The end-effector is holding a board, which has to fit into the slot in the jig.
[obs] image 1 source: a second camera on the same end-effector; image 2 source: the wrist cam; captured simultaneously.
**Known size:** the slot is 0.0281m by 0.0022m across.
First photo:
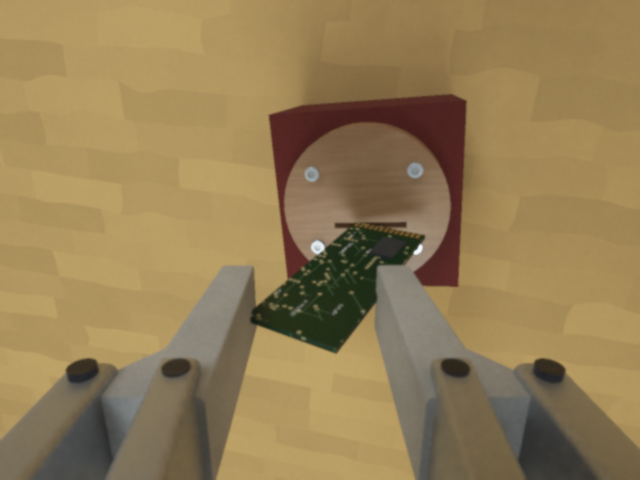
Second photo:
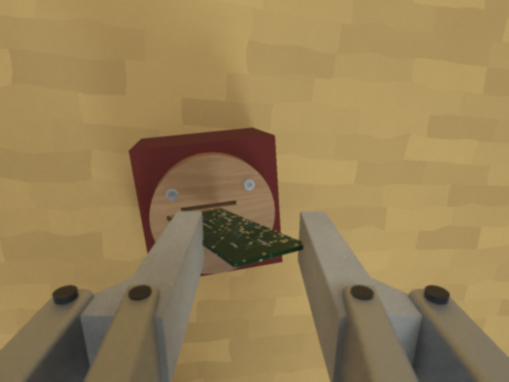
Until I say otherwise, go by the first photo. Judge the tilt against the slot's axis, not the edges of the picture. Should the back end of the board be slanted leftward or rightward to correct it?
It should be slanted rightward.
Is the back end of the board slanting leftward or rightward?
It slants leftward.
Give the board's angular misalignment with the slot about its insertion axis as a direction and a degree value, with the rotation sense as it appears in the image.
clockwise 4 deg
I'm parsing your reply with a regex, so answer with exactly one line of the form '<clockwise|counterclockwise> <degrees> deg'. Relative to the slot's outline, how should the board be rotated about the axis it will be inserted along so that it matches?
counterclockwise 4 deg
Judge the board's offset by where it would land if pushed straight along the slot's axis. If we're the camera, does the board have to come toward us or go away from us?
away from us
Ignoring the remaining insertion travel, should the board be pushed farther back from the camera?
Yes.
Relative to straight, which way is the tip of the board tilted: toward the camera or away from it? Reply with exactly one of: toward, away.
toward
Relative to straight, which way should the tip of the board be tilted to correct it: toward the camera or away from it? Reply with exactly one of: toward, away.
away
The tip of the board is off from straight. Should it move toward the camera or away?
away
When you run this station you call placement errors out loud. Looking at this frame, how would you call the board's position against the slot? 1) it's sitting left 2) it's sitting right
2
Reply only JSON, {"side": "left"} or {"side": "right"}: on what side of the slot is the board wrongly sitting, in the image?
{"side": "right"}
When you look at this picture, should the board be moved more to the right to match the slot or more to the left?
left
